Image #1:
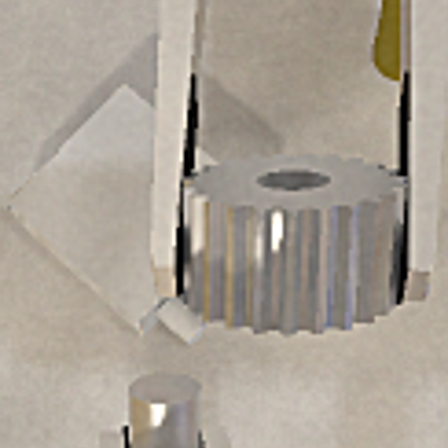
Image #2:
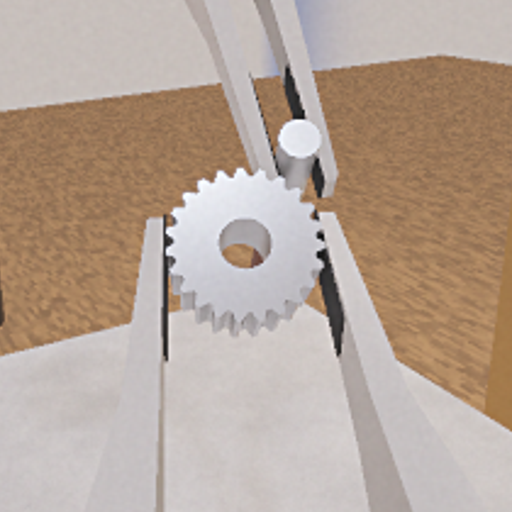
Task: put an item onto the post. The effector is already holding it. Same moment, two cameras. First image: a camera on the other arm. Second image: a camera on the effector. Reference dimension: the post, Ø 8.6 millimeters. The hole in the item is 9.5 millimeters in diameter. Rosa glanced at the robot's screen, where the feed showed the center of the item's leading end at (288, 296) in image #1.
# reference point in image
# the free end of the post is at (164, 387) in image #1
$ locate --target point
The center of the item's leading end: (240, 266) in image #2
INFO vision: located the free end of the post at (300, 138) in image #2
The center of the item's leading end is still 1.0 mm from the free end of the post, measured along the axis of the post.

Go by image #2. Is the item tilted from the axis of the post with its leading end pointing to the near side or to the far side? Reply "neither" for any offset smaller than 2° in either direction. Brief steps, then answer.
If it were straight, the item would be seen about 17° from end-on
It's seen about 16° from end-on
Its tail end leans 17 - 16 = 1° to the near side, so its leading end points to the far side
=> neither
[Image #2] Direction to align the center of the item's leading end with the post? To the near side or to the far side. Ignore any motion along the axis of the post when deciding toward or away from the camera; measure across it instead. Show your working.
Image #2: leading end at (240, 266), post at (300, 138)
Image #1: leading end at (288, 296), post at (164, 387)
Let g be the gap along the axis, d the offset away from image #2's camera, and s the offset to the right in image #2
s ≈ -6.1 mm
In image #2 it looks -26.9 mm out along the axis: 0.45 g + 0.89 d + 0.04 s = -26.9
In image #1 it looks 12.2 mm out along the axis: 0.9 g - 0.41 d + 0.16 s = 12.2
Solving: g = 0.8 mm, d = -30.4 mm
=> Far side
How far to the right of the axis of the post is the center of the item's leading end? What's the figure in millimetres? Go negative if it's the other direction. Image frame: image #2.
-6.1
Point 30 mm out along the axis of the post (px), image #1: (163, 132)
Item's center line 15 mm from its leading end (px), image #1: (292, 186)
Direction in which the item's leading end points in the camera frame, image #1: [0.06, 0.88, 0.46]
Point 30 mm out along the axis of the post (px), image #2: (320, 61)
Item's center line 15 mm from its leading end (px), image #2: (244, 244)
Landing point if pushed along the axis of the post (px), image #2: (239, 267)
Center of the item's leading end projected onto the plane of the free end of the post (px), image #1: (288, 302)
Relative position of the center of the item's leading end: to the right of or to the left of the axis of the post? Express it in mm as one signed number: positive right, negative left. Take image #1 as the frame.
15.2
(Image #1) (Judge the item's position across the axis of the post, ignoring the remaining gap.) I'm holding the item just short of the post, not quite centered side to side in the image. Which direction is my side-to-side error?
Rightward.
